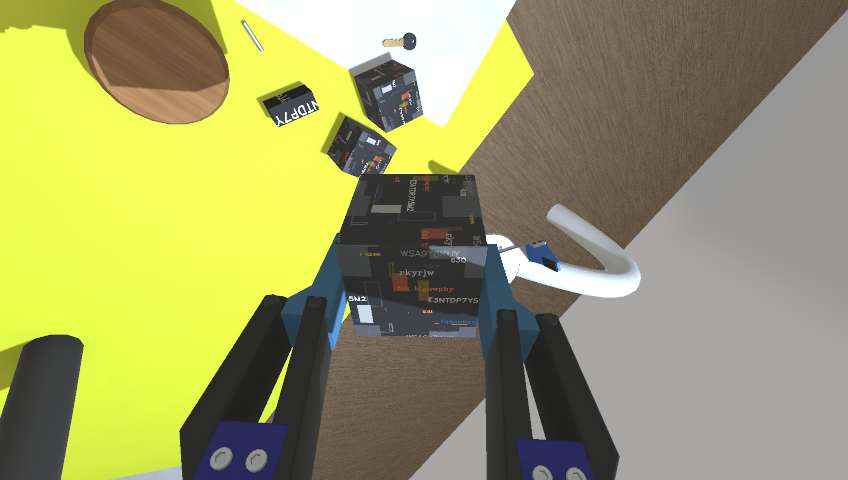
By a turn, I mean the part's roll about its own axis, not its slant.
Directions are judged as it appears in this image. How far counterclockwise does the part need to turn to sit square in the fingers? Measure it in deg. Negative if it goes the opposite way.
-5
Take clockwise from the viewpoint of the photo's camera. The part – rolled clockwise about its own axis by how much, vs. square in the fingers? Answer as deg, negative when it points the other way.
-5
